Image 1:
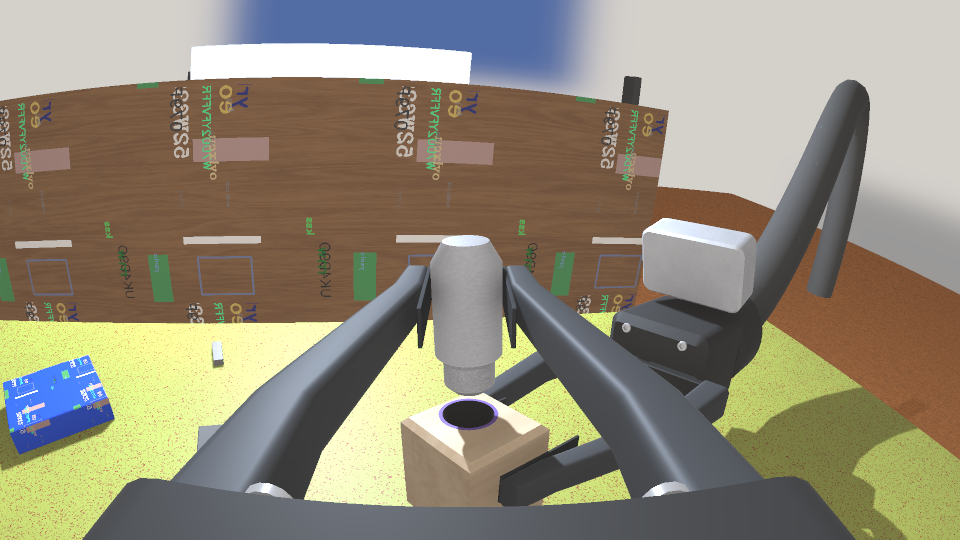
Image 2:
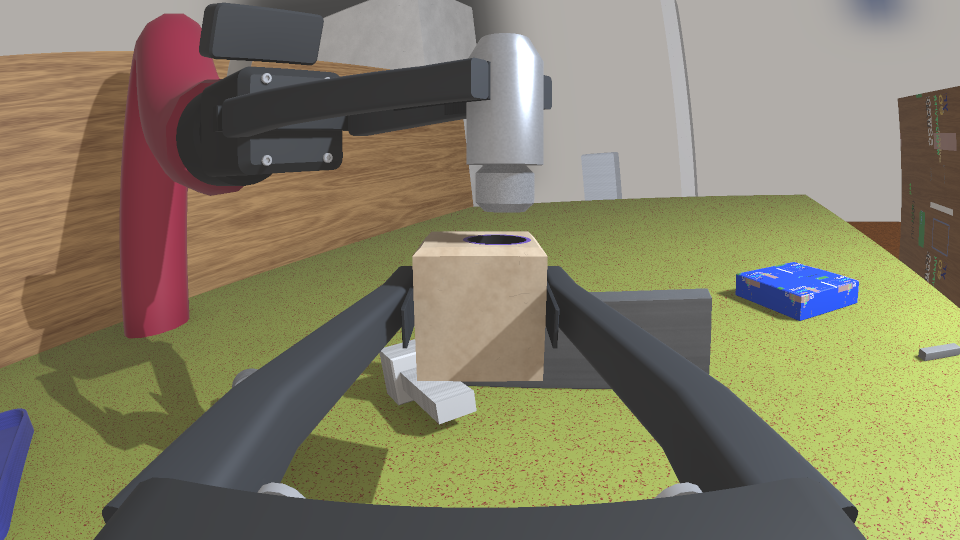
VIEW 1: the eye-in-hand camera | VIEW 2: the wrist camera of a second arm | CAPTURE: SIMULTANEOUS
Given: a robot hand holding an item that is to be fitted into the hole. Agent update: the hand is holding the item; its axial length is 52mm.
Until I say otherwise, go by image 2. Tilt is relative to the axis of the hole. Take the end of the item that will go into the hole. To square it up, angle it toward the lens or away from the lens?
Away from the lens
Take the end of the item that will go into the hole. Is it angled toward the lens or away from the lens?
Toward the lens
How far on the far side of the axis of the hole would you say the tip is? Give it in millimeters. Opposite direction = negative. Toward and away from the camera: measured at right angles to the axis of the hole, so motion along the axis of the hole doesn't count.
-2.4
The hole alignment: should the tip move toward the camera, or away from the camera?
Away
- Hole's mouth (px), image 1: (468, 413)
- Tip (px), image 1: (469, 387)
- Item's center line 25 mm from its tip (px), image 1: (467, 321)
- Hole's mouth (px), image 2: (496, 239)
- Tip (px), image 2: (504, 211)
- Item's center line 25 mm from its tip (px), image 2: (505, 128)
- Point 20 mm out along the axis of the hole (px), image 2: (497, 174)
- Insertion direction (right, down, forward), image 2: [0.00, 0.98, 0.21]
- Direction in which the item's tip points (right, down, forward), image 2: [0.00, 0.98, 0.18]
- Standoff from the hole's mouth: 9.0 mm
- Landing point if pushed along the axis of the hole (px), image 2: (504, 240)
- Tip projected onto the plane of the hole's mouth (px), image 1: (469, 408)
